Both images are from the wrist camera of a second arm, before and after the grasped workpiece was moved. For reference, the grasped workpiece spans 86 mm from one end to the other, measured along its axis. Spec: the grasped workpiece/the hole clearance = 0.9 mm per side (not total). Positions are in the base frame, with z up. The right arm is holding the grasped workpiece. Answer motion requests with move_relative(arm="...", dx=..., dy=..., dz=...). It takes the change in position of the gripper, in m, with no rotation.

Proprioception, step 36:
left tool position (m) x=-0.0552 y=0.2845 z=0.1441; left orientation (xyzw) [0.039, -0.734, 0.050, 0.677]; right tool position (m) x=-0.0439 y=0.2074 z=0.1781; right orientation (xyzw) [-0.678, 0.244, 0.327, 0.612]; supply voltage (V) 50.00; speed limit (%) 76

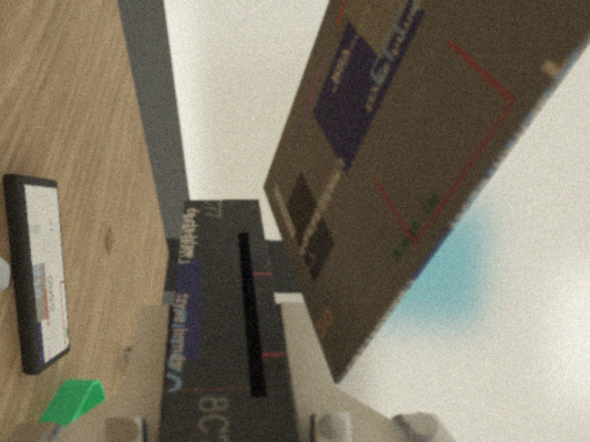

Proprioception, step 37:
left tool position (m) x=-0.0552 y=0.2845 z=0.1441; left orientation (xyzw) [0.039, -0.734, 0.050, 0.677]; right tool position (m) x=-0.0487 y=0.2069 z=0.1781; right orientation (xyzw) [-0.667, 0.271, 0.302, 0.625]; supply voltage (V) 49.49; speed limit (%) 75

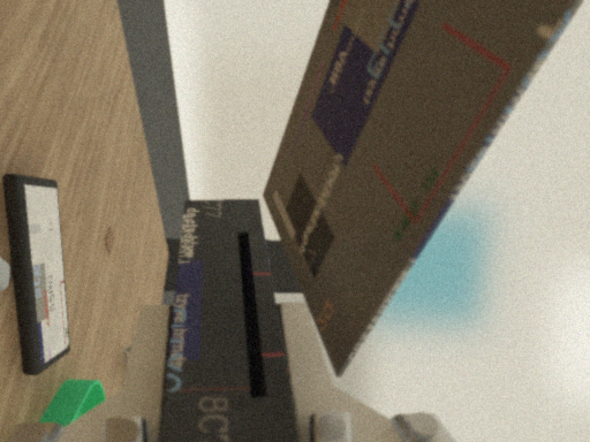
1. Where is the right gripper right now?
x=-0.0487 y=0.2069 z=0.1781
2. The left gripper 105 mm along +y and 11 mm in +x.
move_relative(arm="left", dx=0.0110, dy=0.1050, dz=0.0000)
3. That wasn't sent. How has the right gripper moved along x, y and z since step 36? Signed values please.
x=-0.0048 y=-0.0005 z=0.0000
